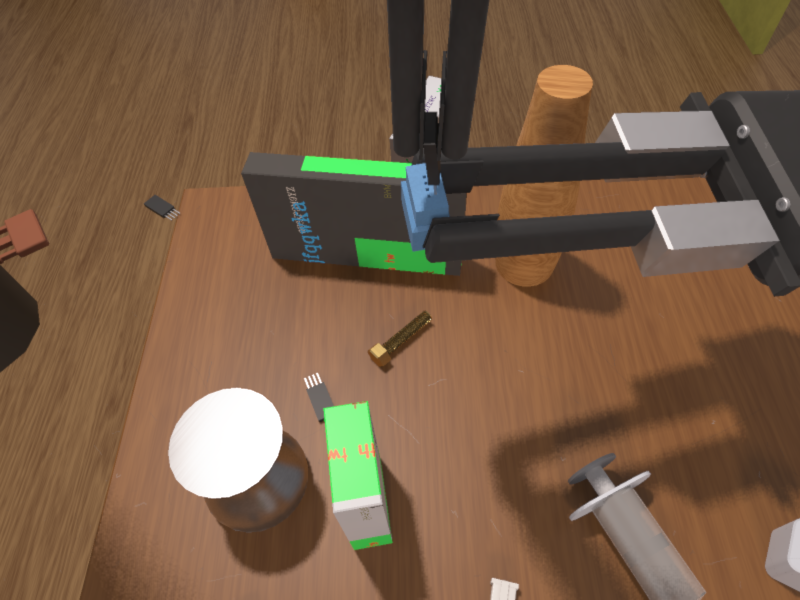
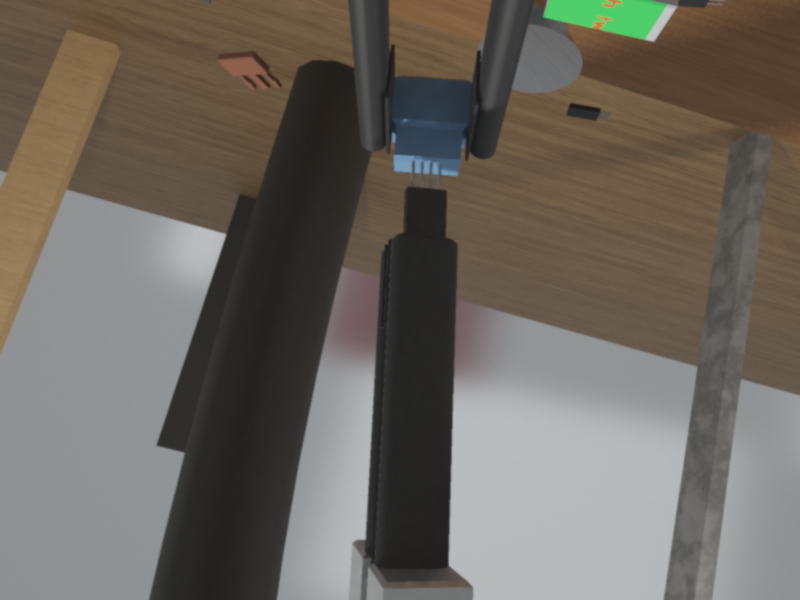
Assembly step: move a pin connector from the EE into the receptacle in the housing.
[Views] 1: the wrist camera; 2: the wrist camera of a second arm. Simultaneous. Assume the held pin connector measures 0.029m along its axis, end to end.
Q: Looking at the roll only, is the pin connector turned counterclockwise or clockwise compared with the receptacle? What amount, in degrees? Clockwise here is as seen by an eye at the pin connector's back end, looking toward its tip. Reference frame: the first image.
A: 13.7 deg clockwise
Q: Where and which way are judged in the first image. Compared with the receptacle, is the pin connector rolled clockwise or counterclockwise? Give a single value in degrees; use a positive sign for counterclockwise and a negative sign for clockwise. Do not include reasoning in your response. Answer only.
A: -13.7
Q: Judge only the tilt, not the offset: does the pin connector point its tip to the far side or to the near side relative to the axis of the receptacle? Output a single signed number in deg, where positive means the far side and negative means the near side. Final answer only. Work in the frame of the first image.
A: 4.1
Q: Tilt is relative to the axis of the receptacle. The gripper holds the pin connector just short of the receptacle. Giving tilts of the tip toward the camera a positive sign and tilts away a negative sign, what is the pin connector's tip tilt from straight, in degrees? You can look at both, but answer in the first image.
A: -4.1°
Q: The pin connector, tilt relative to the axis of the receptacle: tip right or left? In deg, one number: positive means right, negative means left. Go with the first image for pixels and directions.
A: 4.9
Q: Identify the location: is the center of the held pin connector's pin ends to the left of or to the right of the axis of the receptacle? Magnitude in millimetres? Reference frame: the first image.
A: 3.0 mm right
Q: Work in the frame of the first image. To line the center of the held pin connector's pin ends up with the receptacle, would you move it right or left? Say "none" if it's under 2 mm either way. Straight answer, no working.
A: left
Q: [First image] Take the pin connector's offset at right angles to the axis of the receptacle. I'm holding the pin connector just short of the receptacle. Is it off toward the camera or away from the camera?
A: It's off away from the camera.
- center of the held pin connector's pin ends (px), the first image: [436, 183]
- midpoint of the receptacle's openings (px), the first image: [426, 186]
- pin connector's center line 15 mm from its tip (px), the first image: [433, 157]
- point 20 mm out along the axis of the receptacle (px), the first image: [428, 146]
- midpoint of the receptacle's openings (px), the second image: [426, 165]
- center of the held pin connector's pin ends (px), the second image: [426, 162]
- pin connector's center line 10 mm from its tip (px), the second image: [425, 197]
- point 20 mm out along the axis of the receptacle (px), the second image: [421, 233]
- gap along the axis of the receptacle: 0.5 mm
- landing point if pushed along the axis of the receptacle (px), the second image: [426, 160]
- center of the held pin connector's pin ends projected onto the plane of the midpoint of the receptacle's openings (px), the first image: [435, 184]
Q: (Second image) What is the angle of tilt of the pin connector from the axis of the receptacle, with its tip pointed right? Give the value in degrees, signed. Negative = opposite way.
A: -2.8
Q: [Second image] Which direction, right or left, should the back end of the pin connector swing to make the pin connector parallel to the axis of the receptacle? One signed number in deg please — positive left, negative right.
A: 2.8
